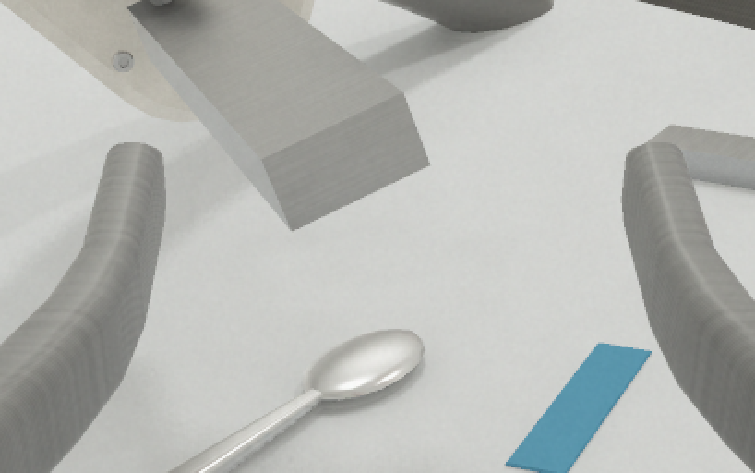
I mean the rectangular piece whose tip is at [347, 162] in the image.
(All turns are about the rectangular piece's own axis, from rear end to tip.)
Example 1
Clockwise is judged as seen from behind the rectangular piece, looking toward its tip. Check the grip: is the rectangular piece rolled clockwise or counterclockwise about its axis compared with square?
Counterclockwise
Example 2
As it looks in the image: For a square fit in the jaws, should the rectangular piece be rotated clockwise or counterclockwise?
Counterclockwise
